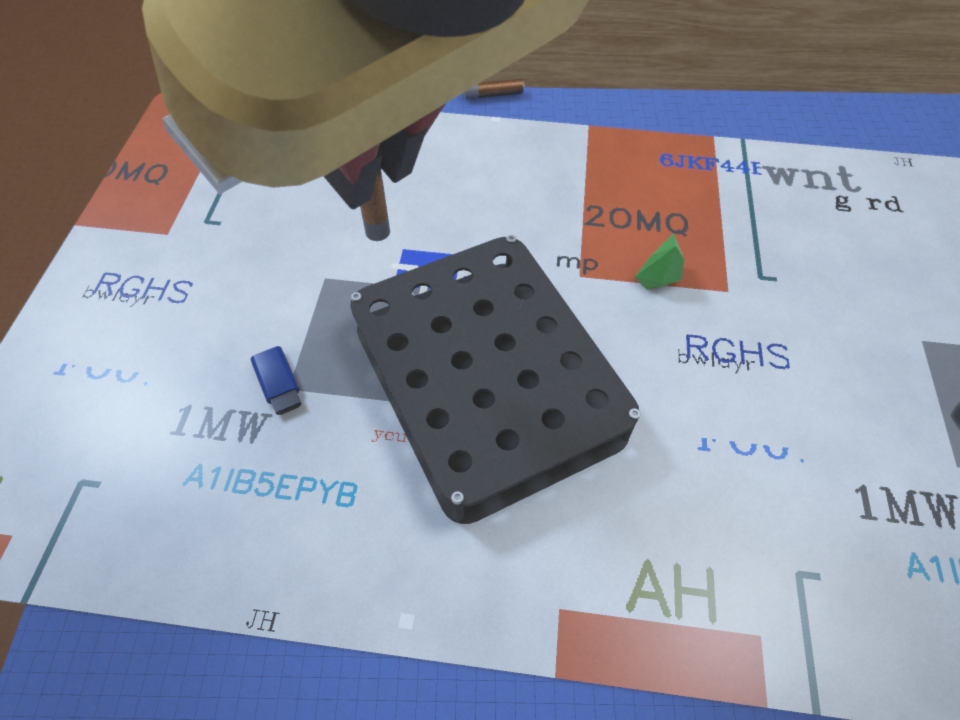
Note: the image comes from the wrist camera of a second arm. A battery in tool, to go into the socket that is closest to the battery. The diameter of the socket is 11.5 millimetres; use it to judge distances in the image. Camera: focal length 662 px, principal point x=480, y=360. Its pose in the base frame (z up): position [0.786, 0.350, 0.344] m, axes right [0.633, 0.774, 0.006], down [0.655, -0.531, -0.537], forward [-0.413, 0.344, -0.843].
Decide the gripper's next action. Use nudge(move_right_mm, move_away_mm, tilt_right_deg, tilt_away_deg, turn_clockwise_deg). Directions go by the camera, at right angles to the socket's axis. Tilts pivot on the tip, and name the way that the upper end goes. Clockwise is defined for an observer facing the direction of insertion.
nudge(0.2, -0.4, 0, 0, 0)
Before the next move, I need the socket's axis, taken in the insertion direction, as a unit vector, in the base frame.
[0.00, 0.00, -1.00]
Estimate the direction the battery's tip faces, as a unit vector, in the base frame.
[0.00, 0.00, -1.00]
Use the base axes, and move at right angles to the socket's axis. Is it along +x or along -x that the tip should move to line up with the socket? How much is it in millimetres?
0 mm
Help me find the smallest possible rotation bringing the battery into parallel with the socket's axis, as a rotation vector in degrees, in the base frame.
[0, 0, 0]
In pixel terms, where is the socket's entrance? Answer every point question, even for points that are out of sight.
x=397, y=341
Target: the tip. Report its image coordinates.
x=377, y=232
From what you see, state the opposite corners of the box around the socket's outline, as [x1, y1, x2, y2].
[386, 332, 408, 351]
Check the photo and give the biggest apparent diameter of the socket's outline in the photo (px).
22 px
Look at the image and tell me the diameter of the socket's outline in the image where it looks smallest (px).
18 px
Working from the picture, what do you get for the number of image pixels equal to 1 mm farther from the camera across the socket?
1.6
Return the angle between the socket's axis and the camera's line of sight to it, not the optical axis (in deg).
35 degrees
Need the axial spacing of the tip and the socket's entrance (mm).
81 mm
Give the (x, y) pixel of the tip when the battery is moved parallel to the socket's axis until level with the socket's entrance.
x=397, y=341
